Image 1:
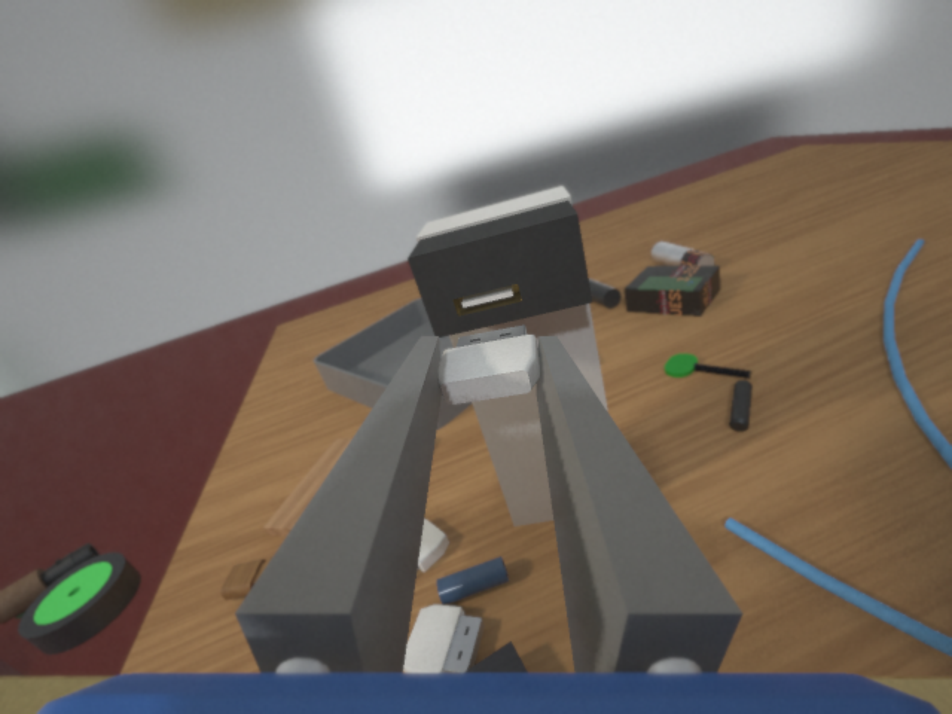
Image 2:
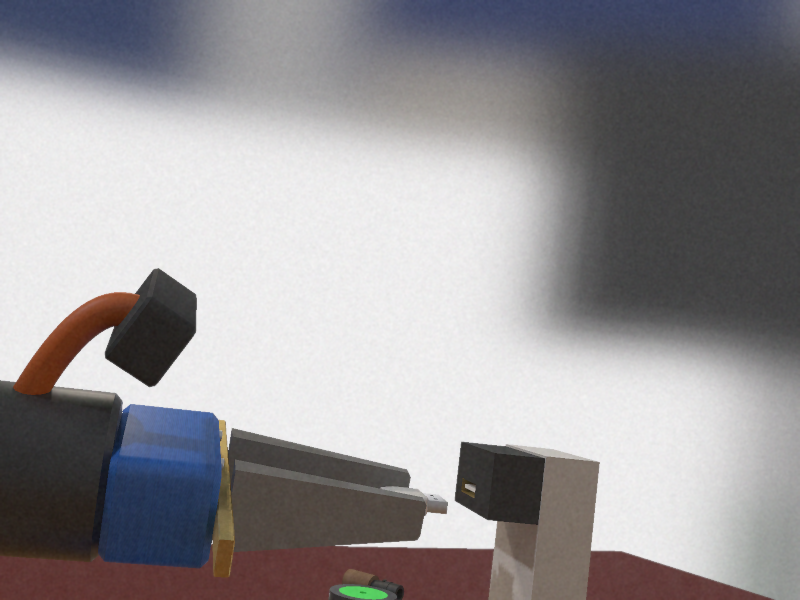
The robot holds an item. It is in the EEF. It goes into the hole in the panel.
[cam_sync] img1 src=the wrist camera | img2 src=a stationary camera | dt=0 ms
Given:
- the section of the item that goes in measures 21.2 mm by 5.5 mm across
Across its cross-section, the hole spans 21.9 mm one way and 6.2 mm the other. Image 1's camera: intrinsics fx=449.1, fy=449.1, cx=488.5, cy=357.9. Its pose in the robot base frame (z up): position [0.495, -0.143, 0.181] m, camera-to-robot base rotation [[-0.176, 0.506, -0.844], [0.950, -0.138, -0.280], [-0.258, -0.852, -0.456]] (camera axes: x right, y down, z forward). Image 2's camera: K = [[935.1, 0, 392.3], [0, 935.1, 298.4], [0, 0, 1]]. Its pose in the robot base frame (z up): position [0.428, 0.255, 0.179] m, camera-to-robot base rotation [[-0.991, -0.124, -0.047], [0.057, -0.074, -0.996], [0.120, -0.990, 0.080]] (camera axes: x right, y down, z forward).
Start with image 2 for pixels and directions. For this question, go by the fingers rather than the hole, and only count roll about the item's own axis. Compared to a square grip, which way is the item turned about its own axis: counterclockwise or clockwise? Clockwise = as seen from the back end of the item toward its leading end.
counterclockwise
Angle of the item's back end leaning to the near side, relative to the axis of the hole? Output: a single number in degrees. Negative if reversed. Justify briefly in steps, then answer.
Leading end at [442, 504]
10 mm back along its center line: [421, 502]
If it were straight, that would be at [421, 502]
The difference has a component of 0.3 px to the far side
At about 0.54 px/mm, that's 0.3 / 0.54 = 0.6 mm
Its back end leans asin(0.6 / 10) = 3° that way, so its leading end points to the near side
So: -3
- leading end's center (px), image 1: [493, 338]
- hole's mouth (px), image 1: [487, 300]
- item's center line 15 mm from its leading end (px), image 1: [489, 362]
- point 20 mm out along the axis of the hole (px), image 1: [484, 326]
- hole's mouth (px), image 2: [468, 487]
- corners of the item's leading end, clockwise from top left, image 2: [438, 494], [448, 502], [446, 514], [437, 506]
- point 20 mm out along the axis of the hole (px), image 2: [426, 483]
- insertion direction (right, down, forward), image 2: [0.97, 0.13, 0.19]
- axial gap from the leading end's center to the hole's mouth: 11.4 mm
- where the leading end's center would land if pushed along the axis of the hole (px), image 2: [466, 506]
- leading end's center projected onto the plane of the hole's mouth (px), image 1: [494, 323]
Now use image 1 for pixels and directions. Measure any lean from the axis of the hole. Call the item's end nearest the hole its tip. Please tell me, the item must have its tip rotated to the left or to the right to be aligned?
To the left.
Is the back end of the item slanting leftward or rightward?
It slants leftward.
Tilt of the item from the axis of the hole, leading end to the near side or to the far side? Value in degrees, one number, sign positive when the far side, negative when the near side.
-1
